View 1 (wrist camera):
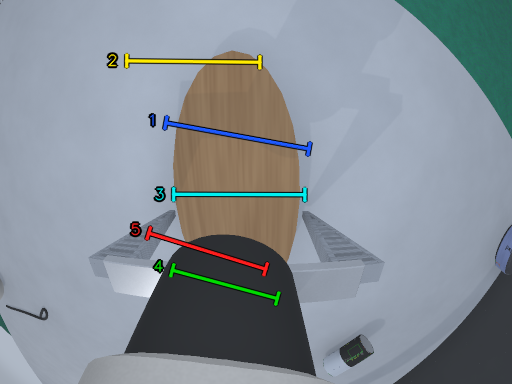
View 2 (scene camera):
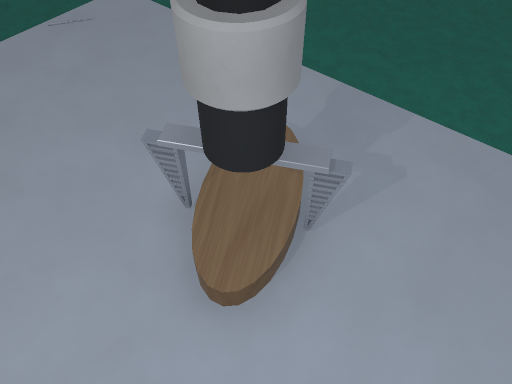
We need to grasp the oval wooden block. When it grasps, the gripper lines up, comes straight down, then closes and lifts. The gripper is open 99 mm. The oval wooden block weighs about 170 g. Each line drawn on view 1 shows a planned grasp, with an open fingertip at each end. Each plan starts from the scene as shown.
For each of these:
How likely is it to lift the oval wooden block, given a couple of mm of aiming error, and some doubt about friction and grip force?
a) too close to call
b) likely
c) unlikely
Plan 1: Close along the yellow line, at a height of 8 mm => c
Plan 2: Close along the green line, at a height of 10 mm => c
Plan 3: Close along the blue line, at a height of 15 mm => b
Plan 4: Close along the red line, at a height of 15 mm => c
